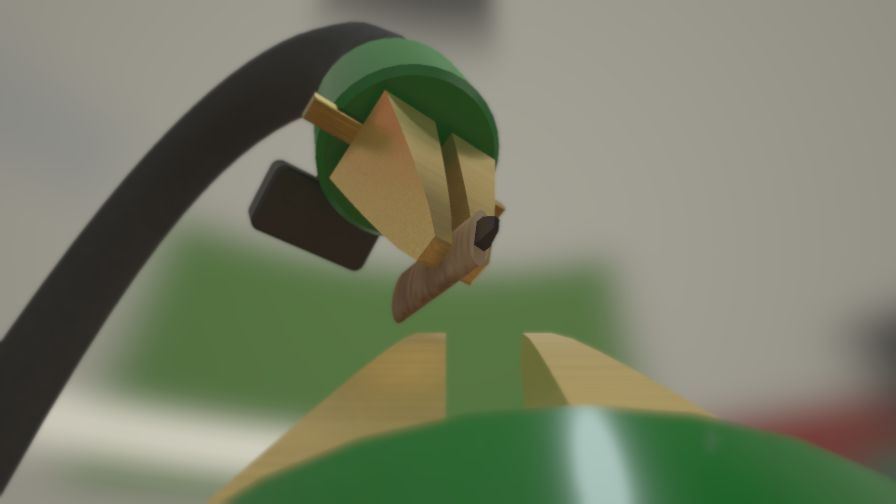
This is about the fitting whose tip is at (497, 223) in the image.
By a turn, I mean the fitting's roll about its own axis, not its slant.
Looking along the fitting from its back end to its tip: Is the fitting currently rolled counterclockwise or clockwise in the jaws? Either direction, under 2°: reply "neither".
Counterclockwise
